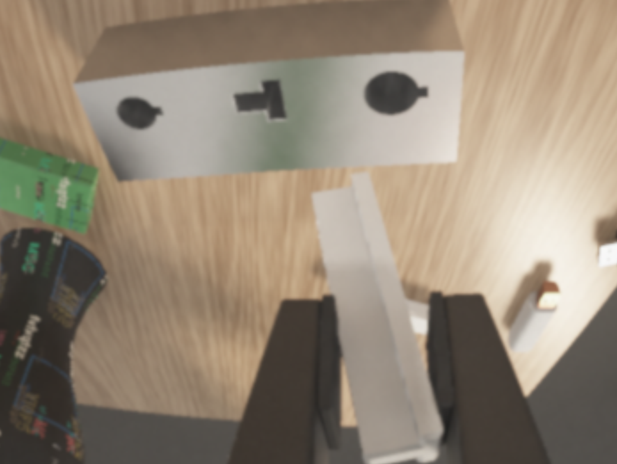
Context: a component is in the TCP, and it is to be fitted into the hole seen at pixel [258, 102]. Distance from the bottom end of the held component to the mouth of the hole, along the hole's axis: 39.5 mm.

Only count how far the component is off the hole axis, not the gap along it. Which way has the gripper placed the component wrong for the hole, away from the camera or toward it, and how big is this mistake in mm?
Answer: Toward the camera, 10.8 mm.

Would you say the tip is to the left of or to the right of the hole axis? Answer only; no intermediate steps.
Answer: right

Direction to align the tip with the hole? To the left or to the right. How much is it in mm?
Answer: left, 20.0 mm

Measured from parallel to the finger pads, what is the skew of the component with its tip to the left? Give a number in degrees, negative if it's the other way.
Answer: 10.6

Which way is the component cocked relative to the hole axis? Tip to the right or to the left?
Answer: left

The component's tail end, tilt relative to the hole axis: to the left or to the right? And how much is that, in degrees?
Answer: right, 9.3°

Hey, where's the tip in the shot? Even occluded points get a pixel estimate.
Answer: (340, 194)

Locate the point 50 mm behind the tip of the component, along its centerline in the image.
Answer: (398, 436)

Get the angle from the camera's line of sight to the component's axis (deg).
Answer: 45.7°

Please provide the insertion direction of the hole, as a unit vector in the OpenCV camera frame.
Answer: [-0.03, -0.75, 0.66]

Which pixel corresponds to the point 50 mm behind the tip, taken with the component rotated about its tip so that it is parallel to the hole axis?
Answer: (340, 446)

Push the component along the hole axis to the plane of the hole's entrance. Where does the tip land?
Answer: (342, 75)
